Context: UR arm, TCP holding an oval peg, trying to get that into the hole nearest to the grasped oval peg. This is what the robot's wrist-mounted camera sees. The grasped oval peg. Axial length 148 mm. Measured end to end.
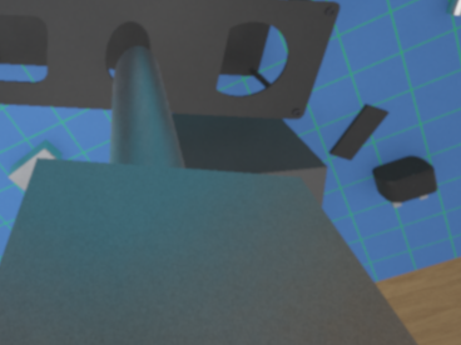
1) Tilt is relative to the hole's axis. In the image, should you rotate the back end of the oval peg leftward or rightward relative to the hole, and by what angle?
Rightward, 5°
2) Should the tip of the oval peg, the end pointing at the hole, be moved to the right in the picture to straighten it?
No
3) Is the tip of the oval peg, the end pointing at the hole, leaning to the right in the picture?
Yes
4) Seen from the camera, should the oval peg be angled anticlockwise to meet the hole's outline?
No
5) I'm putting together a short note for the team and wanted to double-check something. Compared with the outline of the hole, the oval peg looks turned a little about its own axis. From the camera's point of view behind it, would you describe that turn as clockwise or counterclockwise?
Counterclockwise
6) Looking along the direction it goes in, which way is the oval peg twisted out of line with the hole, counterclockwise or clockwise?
It's twisted 3° counterclockwise out of line.
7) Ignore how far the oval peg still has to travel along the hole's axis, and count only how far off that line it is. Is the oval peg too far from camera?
Yes
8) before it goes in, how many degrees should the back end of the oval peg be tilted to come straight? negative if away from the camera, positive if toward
-3°
